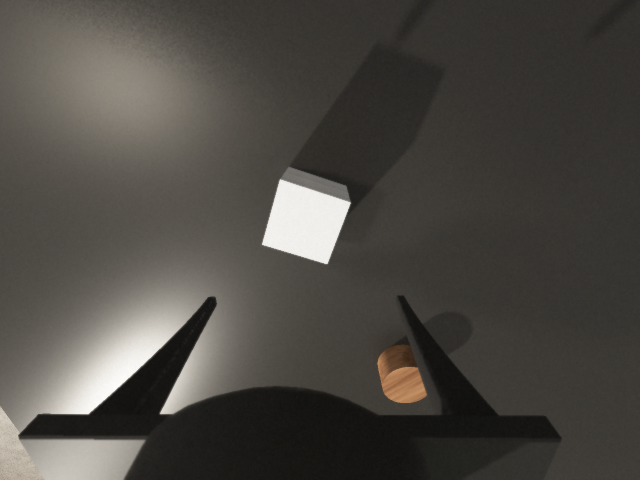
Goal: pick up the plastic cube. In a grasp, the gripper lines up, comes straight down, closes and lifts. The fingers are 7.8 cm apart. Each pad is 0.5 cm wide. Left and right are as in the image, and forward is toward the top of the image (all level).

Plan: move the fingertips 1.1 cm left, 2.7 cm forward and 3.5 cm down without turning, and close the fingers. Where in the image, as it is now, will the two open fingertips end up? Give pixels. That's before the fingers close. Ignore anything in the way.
[210, 215] and [364, 213]

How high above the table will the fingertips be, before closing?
2.8 cm

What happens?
It's held firmly, and lifts cleanly.
